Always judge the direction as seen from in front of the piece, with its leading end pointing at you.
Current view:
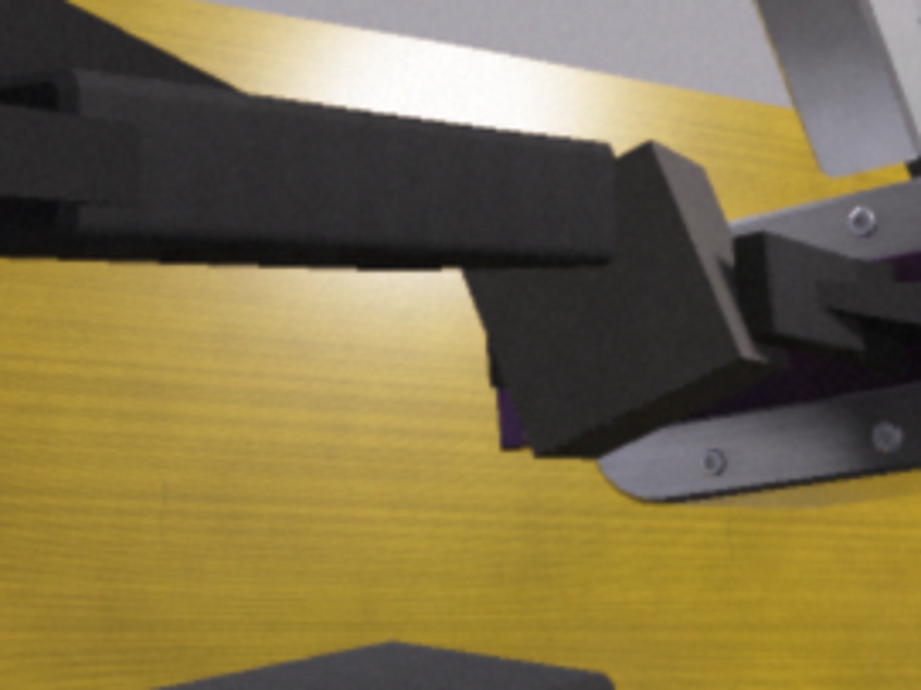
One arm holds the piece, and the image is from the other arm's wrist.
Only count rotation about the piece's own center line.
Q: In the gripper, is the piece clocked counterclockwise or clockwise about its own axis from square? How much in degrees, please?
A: Counterclockwise, 16.4 deg
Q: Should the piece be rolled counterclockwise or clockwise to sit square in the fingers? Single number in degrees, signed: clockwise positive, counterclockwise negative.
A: 16.4
